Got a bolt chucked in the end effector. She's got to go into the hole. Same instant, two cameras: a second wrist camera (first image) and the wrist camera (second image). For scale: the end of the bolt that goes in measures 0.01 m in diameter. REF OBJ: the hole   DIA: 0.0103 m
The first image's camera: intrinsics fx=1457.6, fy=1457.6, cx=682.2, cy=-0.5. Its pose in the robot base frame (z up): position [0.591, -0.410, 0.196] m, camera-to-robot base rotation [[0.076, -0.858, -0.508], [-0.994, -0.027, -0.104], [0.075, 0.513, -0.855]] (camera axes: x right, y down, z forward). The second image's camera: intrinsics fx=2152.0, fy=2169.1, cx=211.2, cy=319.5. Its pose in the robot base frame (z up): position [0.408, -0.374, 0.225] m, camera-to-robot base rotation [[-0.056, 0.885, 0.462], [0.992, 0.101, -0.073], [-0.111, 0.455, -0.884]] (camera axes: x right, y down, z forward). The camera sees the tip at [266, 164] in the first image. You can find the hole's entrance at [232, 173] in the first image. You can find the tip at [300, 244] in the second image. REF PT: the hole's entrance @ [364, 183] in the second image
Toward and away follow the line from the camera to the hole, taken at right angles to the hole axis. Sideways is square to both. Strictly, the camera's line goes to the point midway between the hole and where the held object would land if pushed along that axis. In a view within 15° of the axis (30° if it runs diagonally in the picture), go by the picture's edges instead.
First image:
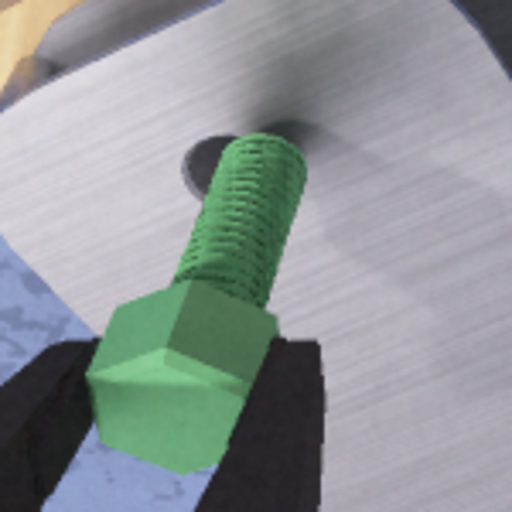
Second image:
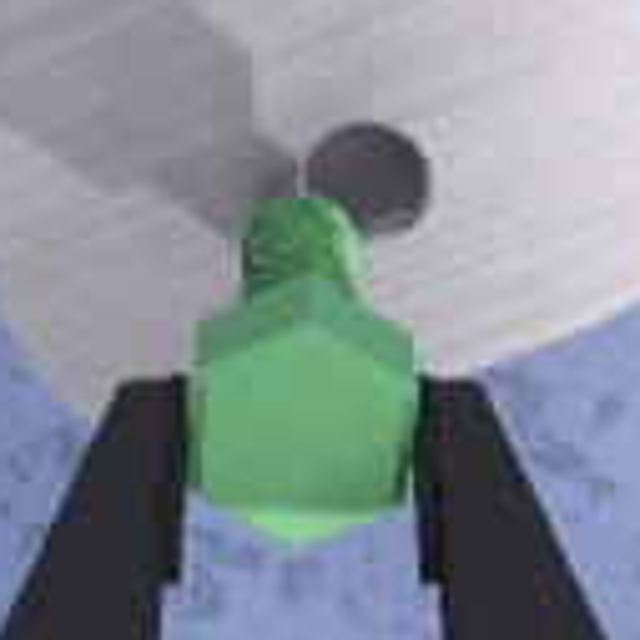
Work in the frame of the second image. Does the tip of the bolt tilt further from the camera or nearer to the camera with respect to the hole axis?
further
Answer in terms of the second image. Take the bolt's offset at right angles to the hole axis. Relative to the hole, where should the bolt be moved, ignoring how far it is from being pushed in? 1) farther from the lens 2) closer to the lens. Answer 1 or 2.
2
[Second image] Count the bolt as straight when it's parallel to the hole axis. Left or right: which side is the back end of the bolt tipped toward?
Right
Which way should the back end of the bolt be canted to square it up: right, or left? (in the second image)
It should be canted left.
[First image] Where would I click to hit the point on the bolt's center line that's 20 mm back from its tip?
[220, 291]
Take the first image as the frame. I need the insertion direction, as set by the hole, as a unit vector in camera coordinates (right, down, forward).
[-0.08, -0.51, 0.86]
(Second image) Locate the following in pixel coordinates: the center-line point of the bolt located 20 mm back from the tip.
[300, 343]
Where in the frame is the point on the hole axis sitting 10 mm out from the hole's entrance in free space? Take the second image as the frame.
[358, 232]
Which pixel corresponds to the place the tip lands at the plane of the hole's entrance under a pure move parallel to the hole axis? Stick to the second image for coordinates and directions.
[303, 225]
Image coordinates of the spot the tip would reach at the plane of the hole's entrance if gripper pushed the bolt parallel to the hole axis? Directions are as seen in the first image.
[271, 144]
